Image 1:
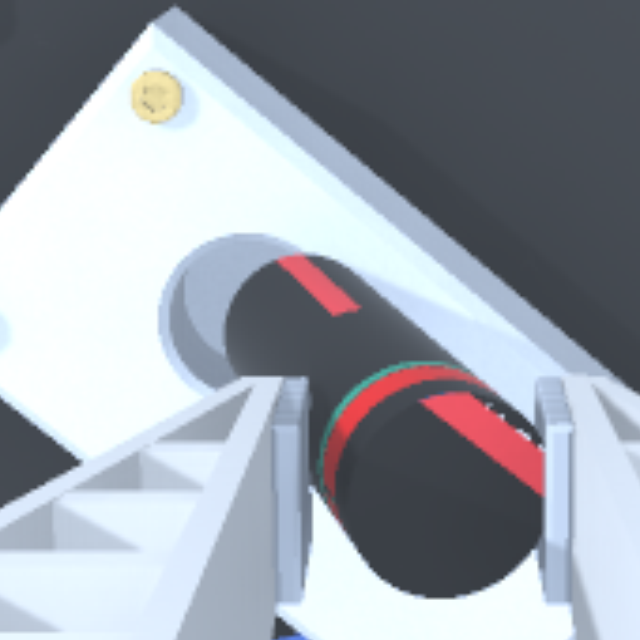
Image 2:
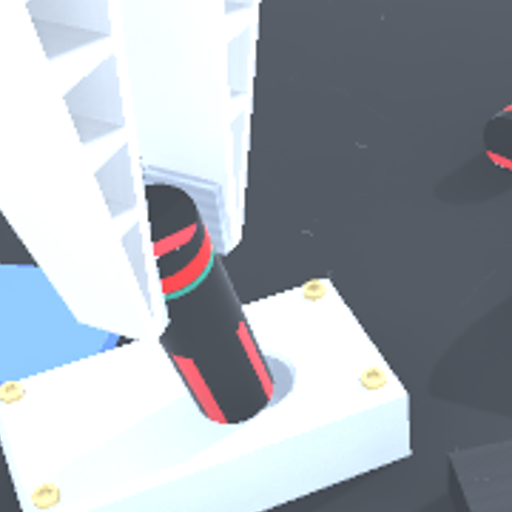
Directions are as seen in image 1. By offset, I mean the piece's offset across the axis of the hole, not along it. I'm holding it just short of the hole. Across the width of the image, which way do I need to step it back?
To the left.

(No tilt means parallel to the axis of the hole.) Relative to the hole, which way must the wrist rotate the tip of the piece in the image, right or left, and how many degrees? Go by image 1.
Right, 15 degrees

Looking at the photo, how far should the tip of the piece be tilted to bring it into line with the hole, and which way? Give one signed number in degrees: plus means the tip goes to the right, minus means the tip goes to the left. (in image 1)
15°

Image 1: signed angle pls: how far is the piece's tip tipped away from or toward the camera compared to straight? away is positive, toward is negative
+6°
